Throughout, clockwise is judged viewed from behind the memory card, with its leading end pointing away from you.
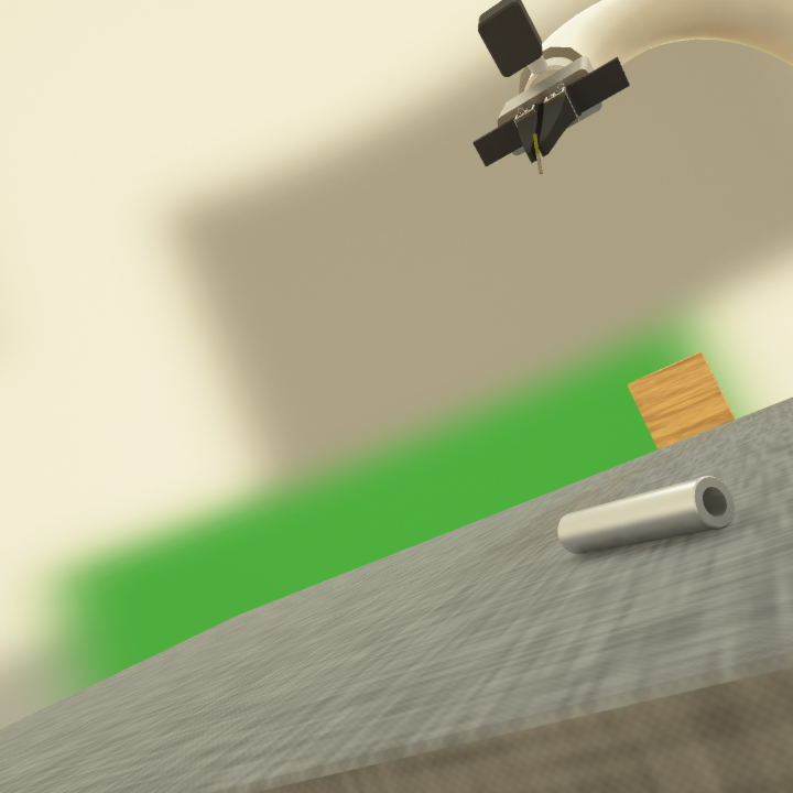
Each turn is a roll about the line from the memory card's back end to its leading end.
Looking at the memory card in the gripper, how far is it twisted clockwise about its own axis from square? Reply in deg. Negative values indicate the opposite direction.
-15
